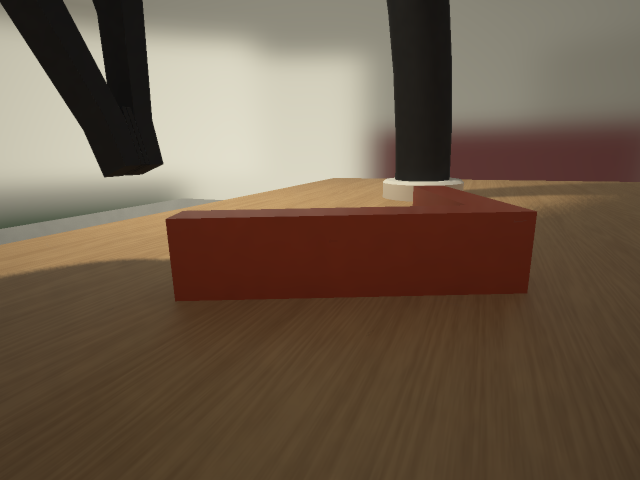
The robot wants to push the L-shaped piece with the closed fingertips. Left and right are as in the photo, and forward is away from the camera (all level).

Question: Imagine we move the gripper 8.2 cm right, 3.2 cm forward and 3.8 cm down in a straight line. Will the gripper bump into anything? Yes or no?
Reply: No
